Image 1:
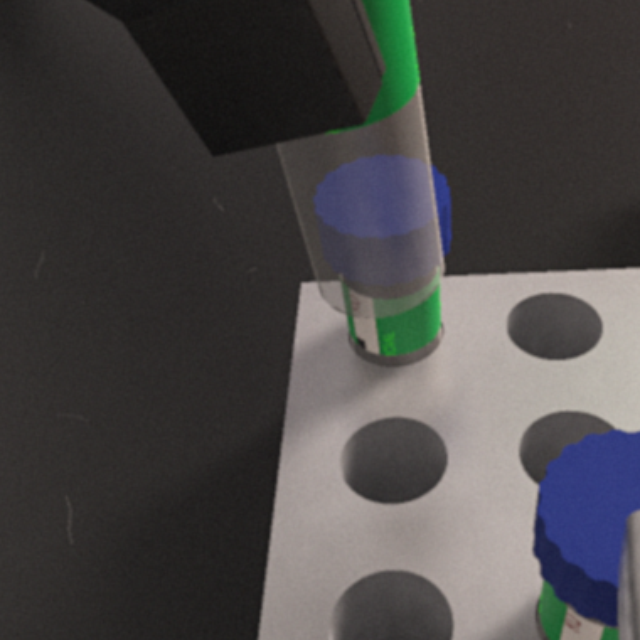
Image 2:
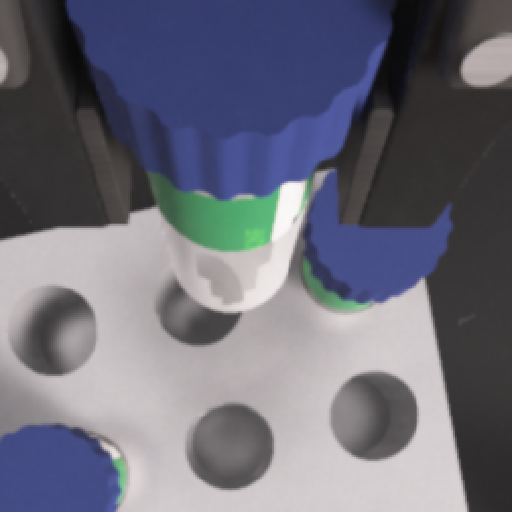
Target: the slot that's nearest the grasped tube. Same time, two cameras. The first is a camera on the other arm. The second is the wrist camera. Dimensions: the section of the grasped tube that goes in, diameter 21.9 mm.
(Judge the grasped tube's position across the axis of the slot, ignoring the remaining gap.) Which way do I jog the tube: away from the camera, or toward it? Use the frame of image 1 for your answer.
toward
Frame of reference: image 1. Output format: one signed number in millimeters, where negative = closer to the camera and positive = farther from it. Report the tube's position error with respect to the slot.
7.9
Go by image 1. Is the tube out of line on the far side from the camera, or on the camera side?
On the far side from the camera, 7.9 mm.
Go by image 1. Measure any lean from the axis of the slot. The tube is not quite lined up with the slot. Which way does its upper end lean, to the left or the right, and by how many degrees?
To the left, 4.3°
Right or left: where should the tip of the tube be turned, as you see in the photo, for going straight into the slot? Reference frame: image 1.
left
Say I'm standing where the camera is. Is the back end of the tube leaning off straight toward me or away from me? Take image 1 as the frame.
Away
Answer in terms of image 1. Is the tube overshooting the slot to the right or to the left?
right
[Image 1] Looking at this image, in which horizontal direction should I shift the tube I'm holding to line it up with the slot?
To the left.
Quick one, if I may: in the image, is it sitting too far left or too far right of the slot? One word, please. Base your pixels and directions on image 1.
right
